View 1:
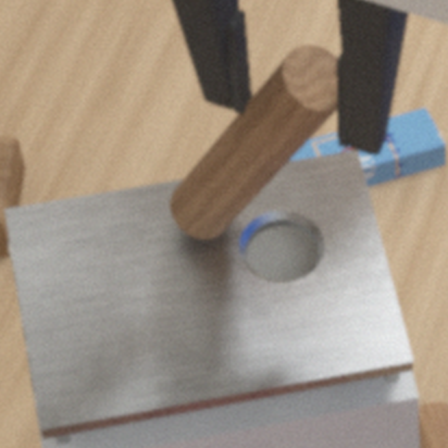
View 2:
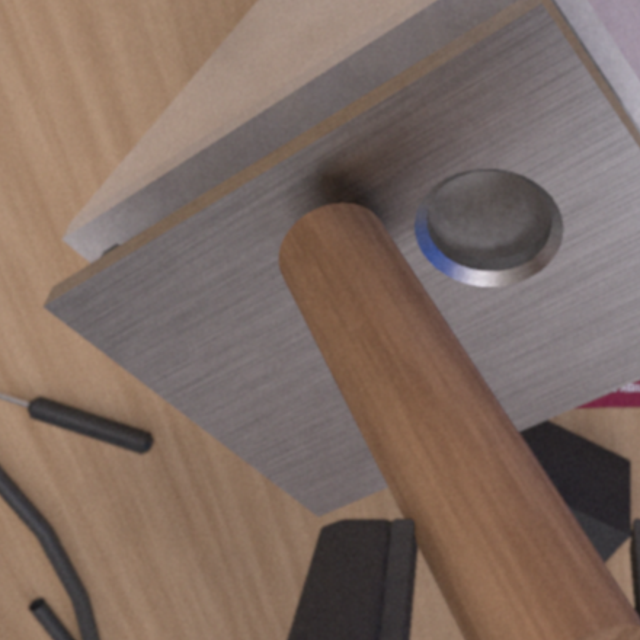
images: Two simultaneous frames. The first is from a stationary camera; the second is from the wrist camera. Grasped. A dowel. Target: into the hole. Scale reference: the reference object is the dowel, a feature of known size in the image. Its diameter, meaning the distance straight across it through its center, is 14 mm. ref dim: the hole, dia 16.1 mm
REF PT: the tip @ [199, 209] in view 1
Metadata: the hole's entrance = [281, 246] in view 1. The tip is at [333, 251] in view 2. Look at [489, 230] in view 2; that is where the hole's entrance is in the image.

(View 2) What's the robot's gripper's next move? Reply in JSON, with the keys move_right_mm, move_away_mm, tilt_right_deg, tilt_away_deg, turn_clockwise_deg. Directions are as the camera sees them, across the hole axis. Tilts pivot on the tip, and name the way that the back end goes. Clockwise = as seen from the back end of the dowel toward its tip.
{"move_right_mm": 19.0, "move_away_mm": -3.4, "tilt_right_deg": -26, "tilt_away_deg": 6, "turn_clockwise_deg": 0}
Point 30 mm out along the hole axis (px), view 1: [276, 166]
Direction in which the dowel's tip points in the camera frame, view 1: [-0.46, 0.27, 0.85]
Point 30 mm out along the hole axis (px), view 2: [482, 404]
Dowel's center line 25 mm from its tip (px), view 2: [407, 378]
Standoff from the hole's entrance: 4.1 mm
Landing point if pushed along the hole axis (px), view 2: [337, 230]
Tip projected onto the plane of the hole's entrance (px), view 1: [201, 220]
